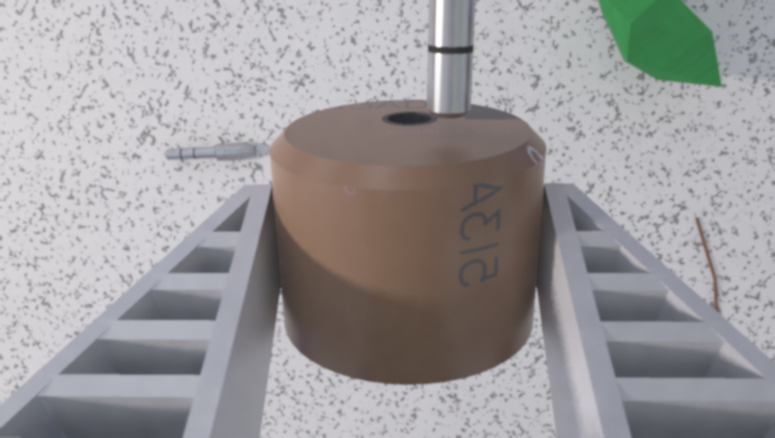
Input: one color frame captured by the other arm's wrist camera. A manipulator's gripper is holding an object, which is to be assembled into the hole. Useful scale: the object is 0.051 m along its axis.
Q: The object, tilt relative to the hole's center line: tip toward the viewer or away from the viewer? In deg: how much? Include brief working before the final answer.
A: If it were straight, the object would be seen about 76° from end-on
It's seen about 78° from end-on
Its back end leans 78 - 76 = 2° away from the viewer, so its tip points toward the viewer
Final answer: 2° toward
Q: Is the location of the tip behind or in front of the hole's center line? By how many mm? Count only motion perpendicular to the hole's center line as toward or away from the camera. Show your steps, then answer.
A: Tip at [448, 115], hole at [409, 118]
Gap along the axis ≈ 2.9 mm
Pushed straight in, it lands at [448, 134]
Its miss has a component of 15.9 px toward the viewer
Scale that way ≈ 1.75 px/mm
Offset = 15.9 / 1.75 = 9.1 mm
Final answer: 9.1 mm in front
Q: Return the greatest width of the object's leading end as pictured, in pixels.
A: 31
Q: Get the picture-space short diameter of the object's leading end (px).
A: 7
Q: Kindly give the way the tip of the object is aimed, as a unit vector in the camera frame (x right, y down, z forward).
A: [0.00, 0.93, 0.36]
